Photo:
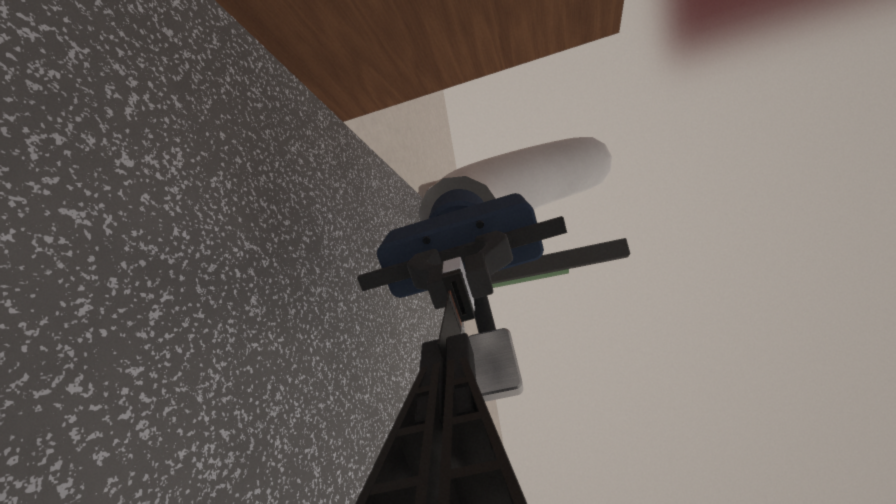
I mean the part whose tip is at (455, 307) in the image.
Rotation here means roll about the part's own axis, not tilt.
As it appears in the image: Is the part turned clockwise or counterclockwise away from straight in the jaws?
counterclockwise
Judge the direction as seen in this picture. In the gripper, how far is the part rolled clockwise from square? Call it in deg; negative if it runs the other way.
-4
